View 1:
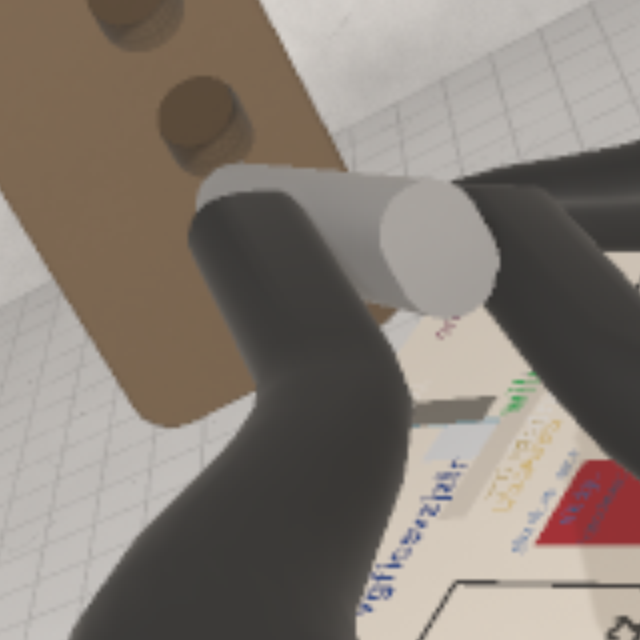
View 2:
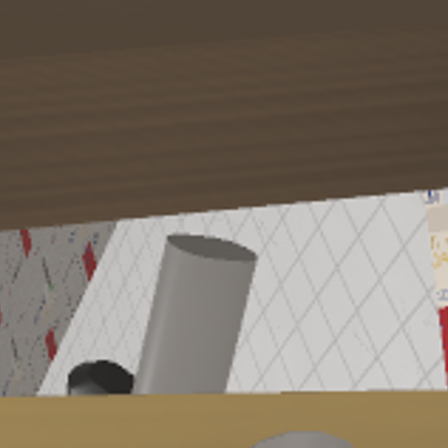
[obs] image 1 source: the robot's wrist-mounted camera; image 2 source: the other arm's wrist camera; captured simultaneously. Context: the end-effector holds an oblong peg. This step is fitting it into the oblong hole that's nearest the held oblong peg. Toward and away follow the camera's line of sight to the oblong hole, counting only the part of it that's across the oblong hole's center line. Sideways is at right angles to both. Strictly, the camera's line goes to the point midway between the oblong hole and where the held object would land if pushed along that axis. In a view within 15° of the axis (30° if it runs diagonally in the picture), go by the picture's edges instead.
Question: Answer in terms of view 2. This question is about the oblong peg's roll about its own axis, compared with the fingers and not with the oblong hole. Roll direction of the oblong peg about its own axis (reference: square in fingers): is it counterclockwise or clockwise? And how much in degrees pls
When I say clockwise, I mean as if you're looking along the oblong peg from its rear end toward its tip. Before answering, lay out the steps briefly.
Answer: Across its tip, its midline runs from (170, 243) to (252, 251)
Square in the fingers, that would run from (188, 253) to (234, 241)
So it's rolled about 31° counterclockwise
So: 31° counterclockwise
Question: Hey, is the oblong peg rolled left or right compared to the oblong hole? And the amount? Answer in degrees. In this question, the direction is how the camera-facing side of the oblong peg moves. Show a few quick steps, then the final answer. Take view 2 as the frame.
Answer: Across its tip, its midline runs from (170, 243) to (252, 251)
Matched to the oblong hole, that would run from (170, 243) to (252, 251)
So it's rolled about 0°
So: 0°
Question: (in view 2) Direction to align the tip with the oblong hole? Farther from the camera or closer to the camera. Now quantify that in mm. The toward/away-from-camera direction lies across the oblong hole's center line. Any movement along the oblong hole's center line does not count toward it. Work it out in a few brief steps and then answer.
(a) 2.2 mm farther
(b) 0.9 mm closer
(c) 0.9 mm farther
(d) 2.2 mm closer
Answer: View 2: tip at (211, 247), oblong hole at (209, 154)
View 1: tip at (244, 218), oblong hole at (205, 127)
Let g be the gap along the axis, d the offset away from view 2's camera, and s the offset to the right in view 2
s ≈ 1.6 mm
In view 2 it looks 8.1 mm out along the axis: 0.83 g - 0.55 d = 8.1
In view 1 it looks -1.2 mm across the axis (right is positive): -0.89 d + 0.46 s = -1.2
Solving: g = 11.2 mm, d = 2.2 mm
So: d
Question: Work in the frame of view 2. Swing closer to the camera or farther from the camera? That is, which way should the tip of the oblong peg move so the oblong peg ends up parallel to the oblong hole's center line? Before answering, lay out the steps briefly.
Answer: Tip at (211, 247)
10 mm back along its center line: (187, 350)
If it were straight, that would be at (194, 331)
The difference has a component of 25.7 px closer to the camera
At about 7.27 px/mm, that's 25.7 / 7.27 = 3.5 mm
Its rear end leans asin(3.5 / 10) = 20° that way, so its tip points farther from the camera
So: Closer
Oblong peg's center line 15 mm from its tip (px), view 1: (343, 234)
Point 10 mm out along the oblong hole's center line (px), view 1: (237, 177)
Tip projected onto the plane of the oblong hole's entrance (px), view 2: (232, 145)
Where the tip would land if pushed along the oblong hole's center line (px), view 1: (208, 160)
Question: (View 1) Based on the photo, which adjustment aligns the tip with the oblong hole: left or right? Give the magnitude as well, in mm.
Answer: 0.5 mm left
